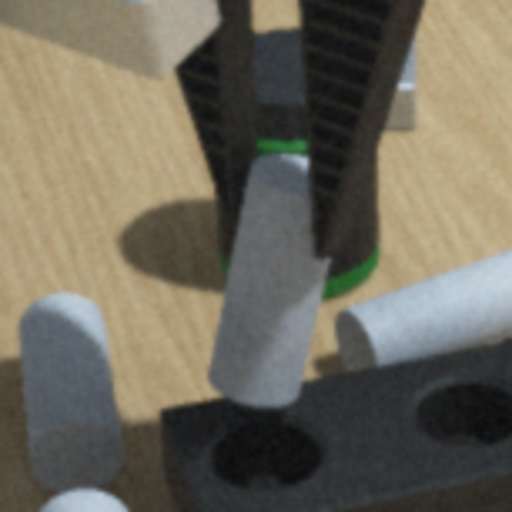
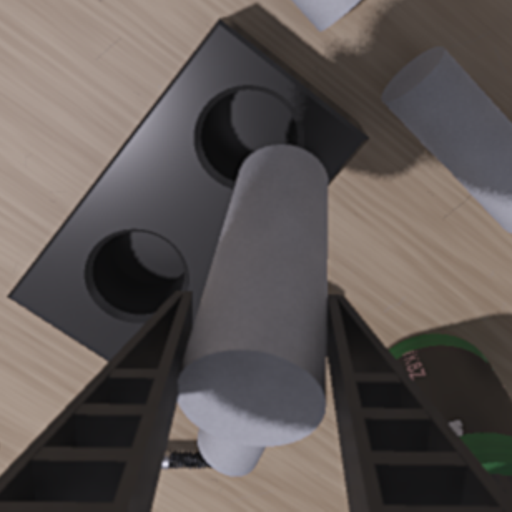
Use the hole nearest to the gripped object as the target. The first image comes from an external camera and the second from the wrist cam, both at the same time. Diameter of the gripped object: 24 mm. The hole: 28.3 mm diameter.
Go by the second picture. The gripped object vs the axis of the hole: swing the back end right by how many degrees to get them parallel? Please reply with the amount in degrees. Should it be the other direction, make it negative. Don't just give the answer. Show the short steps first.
Tip at (283,183)
50 mm back along its center line: (258,347)
If it were straight, that would be at (288,289)
The difference has a component of 25.5 px left
At about 5.82 px/mm, that's 25.5 / 5.82 = 4.4 mm
Its back end leans asin(4.4 / 50) = 5° that way, so its tip points right
Answer: 5
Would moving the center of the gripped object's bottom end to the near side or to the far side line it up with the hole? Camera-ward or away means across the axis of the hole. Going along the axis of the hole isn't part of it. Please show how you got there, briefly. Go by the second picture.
The second picture: tip at (283,183), hole at (249,139)
The first picture: tip at (253,383), hole at (265,450)
Let g be the gap along the axis, d the offset away from the second picture's camera, and s the offset to the right in the second picture
s ≈ 10.2 mm
In the second picture it looks 9.8 mm out along the axis: 0.27 g + 0.95 d - 0.13 s = 9.8
In the first picture it looks 17.7 mm out along the axis: 0.79 g + 0.46 d + 0.42 s = 17.7
Solving: g = 12.2 mm, d = 8.3 mm
Answer: near side
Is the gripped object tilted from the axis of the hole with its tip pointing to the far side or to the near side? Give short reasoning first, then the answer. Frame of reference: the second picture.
If it were straight, the gripped object would be seen about 21° from end-on
It's seen about 35° from end-on
Its back end leans 35 - 21 = 14° to the far side, so its tip points to the near side
Answer: near side
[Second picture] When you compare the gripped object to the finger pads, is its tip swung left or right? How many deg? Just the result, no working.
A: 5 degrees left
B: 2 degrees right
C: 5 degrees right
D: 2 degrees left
C
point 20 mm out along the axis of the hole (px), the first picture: (262,388)
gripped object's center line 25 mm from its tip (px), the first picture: (272,298)
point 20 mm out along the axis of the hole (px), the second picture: (244,161)
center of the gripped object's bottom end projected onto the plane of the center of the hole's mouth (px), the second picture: (282,168)
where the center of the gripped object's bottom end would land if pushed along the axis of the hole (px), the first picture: (256,421)
